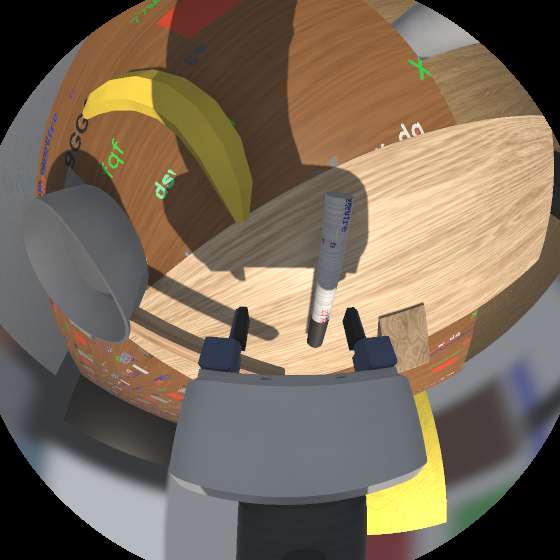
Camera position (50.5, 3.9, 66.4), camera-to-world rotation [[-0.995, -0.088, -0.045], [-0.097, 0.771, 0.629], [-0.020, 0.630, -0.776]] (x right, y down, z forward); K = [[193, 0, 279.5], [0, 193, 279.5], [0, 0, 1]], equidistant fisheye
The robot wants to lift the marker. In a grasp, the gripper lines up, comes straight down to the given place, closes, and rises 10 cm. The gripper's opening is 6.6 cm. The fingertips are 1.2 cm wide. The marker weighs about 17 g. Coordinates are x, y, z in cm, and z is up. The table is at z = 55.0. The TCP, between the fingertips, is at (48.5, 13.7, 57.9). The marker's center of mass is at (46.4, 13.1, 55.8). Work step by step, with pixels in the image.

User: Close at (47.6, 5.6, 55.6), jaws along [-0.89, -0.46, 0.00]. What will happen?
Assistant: Open fingertips: (278, 203) and (385, 172)
Their height above the table: 0.6 cm
Way in: clear.
The fingers overlap it by 1.0 cm from their tips.
They meet a corner or a slope.
That's too steep for friction to hold.
Answer: It slips out as the fingers close.
